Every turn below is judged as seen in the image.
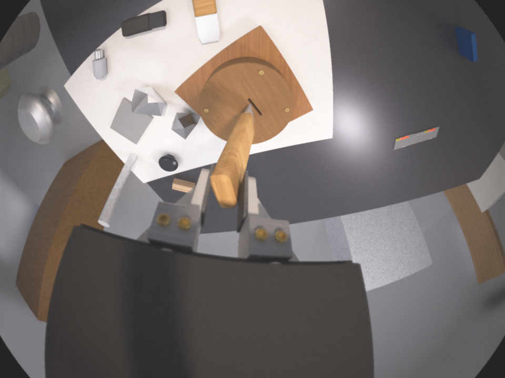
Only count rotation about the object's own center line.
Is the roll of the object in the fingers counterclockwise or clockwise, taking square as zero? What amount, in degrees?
Counterclockwise, 22.7°
